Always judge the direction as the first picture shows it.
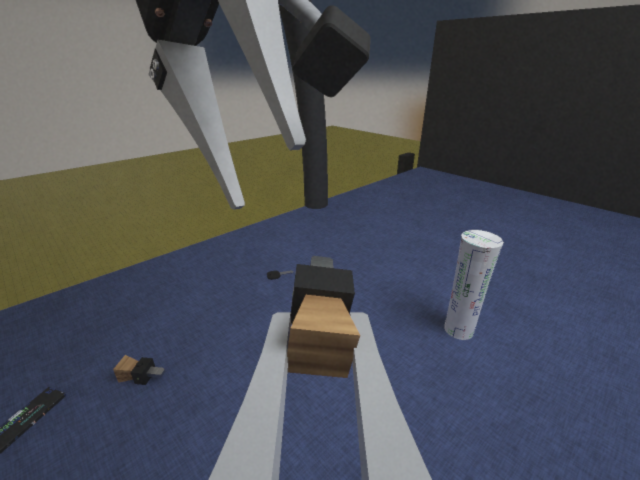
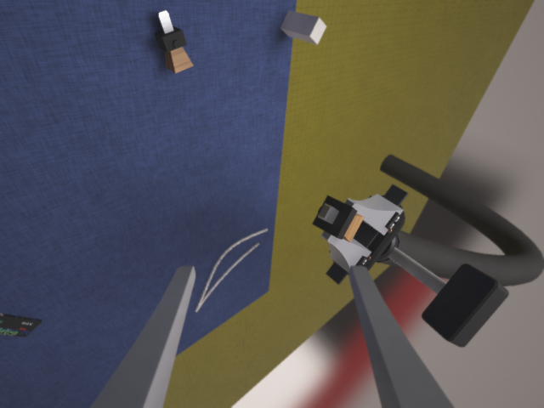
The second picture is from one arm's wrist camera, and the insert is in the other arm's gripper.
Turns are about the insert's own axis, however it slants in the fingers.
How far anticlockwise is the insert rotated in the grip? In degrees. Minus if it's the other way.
-8

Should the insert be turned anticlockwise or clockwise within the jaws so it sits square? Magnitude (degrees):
anticlockwise, 8 degrees
